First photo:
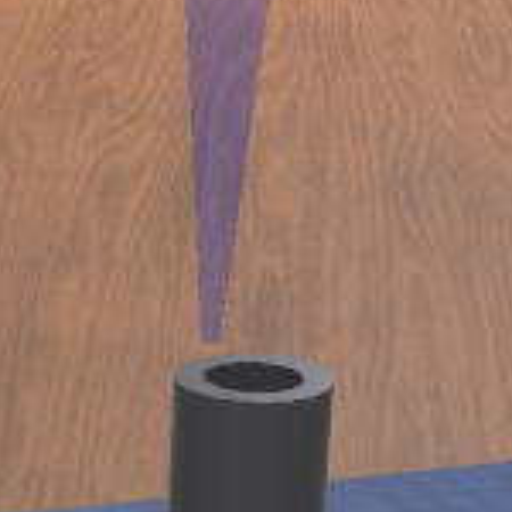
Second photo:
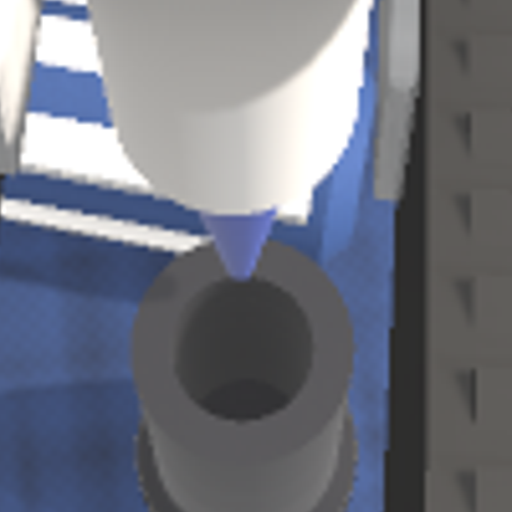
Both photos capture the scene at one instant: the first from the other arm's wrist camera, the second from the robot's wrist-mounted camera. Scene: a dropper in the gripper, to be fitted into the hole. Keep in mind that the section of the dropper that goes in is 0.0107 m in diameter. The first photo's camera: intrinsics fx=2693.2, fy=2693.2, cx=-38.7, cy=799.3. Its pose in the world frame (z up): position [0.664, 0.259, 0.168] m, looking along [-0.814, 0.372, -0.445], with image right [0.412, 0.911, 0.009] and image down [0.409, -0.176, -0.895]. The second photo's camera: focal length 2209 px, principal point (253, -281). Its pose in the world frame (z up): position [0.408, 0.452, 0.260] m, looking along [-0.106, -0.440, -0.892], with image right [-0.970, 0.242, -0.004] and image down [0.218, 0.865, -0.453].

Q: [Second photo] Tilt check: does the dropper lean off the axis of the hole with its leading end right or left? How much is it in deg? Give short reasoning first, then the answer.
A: Leading end at (240, 267)
50 mm back along its center line: (232, 81)
If it were straight, that would be at (232, 81)
The difference has a component of 0.0 px left
At about 16.03 px/mm, that's 0.0 / 16.03 = 0.0 mm
Its upper end leans asin(0.0 / 50) = 0° that way
Answer: 0°
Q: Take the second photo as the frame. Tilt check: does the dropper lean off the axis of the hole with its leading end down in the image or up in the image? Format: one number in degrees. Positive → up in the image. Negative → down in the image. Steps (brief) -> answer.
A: Leading end at (240, 267)
50 mm back along its center line: (232, 81)
If it were straight, that would be at (232, 81)
The difference has a component of 0.0 px down in the image
At about 15.48 px/mm, that's 0.0 / 15.48 = 0.0 mm
Its upper end leans asin(0.0 / 50) = 0° that way
Answer: 0
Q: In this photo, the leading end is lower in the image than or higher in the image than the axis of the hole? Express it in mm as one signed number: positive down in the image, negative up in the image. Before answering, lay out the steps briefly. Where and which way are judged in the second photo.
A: Leading end at (240, 267), hole at (242, 347)
Gap along the axis ≈ 4.8 mm
Pushed straight in, it lands at (240, 280)
Its miss has a component of 67.4 px up in the image
Scale that way ≈ 12.08 px/mm
Offset = 67.4 / 12.08 = 5.6 mm
Answer: -5.6
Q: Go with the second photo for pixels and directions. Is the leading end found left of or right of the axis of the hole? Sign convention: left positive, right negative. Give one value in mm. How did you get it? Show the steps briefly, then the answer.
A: Leading end at (240, 267), hole at (242, 347)
Gap along the axis ≈ 4.8 mm
Pushed straight in, it lands at (240, 280)
Its miss has a component of 2.0 px left
Scale that way ≈ 11.91 px/mm
Offset = 2.0 / 11.91 = 0.2 mm
Answer: 0.2
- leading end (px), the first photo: (210, 340)
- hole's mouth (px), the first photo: (253, 377)
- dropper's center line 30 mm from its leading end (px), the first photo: (223, 77)
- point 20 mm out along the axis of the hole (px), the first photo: (263, 207)
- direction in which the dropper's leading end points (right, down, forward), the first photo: [-0.01, 0.90, 0.45]
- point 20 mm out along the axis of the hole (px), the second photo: (240, 294)
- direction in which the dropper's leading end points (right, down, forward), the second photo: [0.00, 0.45, 0.89]
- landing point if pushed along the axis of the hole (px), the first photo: (208, 379)
